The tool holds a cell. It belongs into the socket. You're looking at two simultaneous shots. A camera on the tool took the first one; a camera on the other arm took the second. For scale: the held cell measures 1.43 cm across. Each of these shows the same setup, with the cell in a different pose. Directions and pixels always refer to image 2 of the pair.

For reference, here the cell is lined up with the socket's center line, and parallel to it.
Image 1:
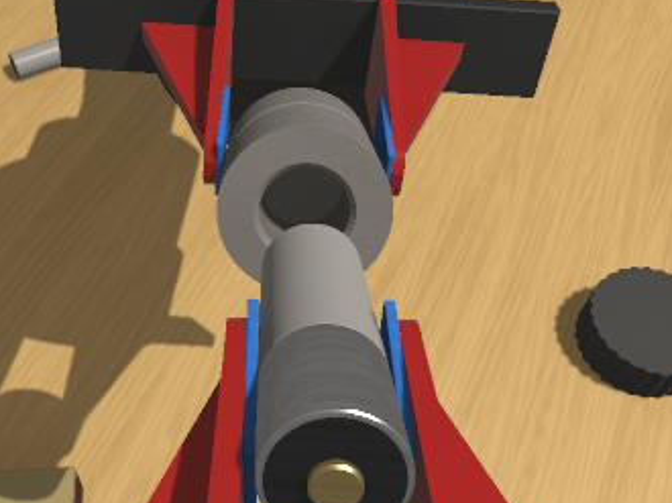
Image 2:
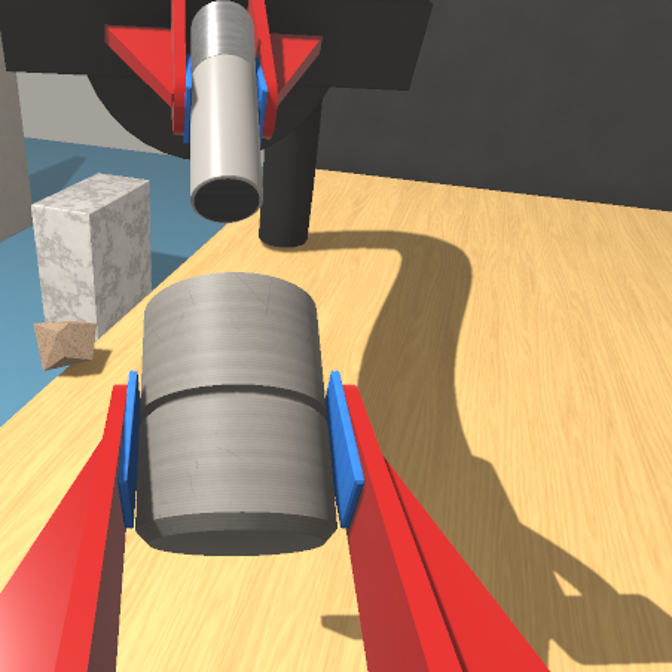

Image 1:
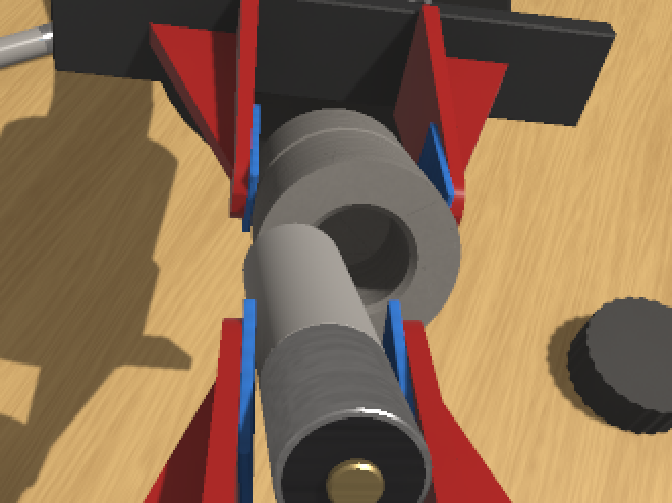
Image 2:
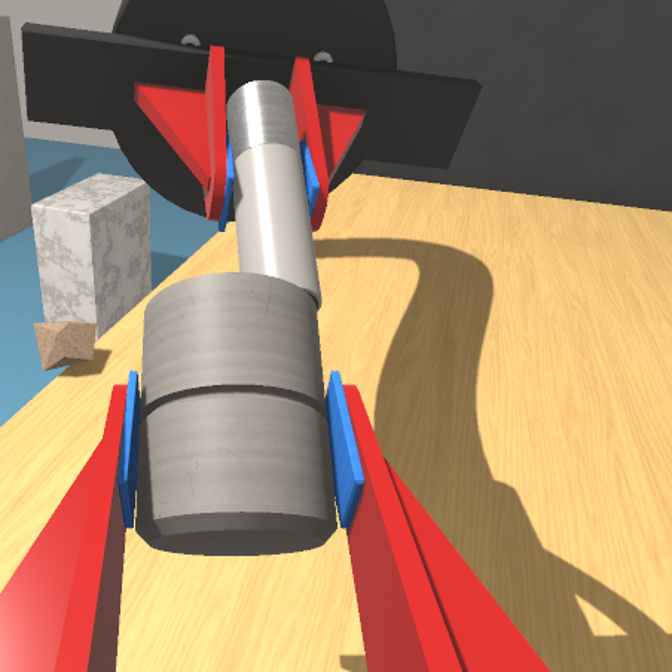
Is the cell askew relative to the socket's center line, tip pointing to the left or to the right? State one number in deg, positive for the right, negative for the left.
2
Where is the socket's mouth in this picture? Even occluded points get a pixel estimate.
[229, 318]
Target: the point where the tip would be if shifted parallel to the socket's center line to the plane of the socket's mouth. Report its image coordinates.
[283, 322]
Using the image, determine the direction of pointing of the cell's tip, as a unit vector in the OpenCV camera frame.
[0.04, 0.91, -0.42]
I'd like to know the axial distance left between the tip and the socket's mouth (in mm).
2.7 mm

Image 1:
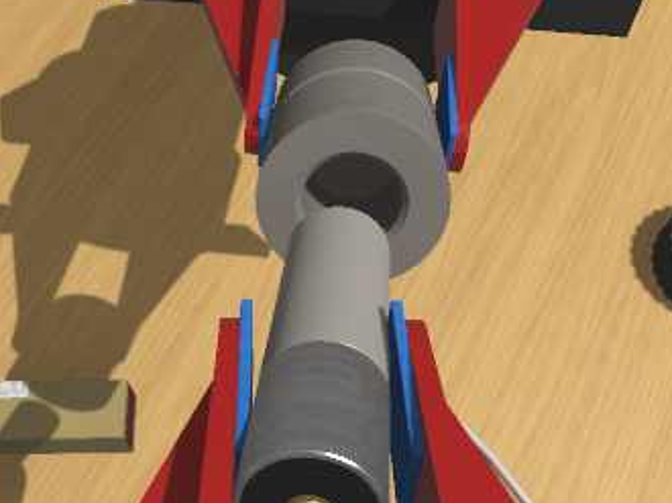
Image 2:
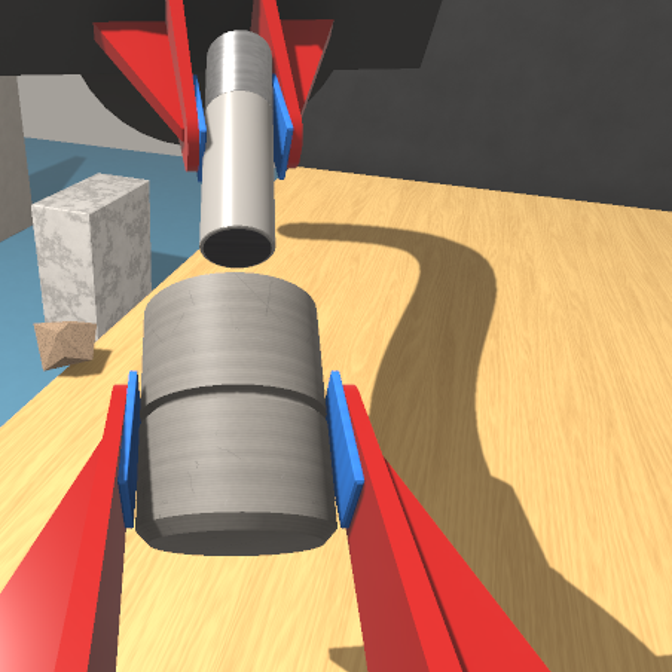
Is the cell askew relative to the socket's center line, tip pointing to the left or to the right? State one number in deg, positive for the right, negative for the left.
-2
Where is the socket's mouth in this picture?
[229, 318]
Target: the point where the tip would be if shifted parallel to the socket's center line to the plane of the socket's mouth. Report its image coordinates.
[239, 319]
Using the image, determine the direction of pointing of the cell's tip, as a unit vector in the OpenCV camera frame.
[-0.03, 0.92, -0.40]
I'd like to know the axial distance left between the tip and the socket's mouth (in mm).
14.8 mm
